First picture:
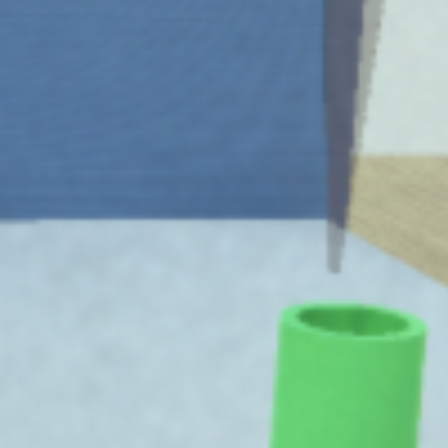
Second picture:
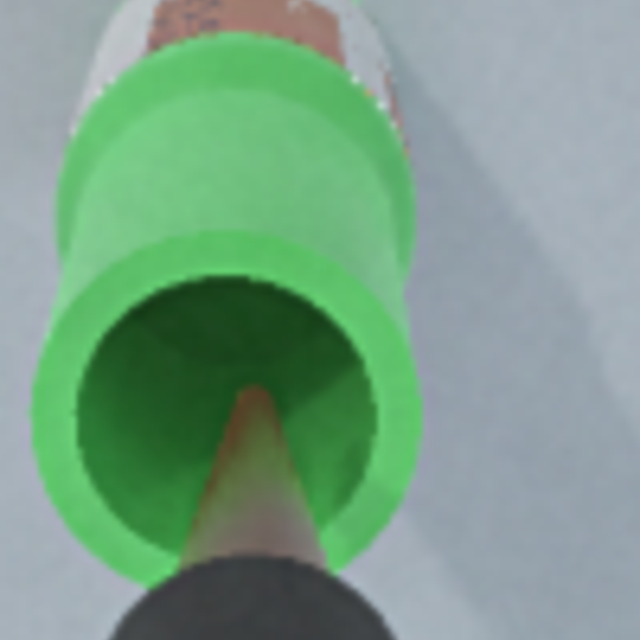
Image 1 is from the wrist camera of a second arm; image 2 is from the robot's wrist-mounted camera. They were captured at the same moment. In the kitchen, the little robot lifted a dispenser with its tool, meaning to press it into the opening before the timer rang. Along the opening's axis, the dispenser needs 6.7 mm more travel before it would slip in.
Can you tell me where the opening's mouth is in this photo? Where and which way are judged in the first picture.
(353, 320)

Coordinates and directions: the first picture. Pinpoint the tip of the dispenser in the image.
(333, 269)

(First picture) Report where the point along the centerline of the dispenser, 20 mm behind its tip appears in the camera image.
(345, 121)

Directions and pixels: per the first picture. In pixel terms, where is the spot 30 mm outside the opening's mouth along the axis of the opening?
(371, 98)

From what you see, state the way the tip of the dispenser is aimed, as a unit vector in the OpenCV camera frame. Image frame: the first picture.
[-0.08, 1.00, 0.04]

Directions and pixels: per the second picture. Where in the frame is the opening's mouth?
(225, 421)

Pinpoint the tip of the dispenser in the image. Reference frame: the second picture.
(254, 402)

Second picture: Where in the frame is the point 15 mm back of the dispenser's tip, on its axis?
(253, 496)

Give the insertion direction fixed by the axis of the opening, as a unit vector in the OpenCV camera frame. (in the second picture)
[0.02, -0.39, 0.92]

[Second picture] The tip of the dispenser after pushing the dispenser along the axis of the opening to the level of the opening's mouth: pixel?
(255, 366)

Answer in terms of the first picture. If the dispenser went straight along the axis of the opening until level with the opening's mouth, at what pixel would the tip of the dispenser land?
(329, 318)

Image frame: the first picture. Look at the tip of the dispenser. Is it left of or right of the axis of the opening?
left

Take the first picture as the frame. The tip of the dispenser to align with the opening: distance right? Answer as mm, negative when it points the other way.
+3.2

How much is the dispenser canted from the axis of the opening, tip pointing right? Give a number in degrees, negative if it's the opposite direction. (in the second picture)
0
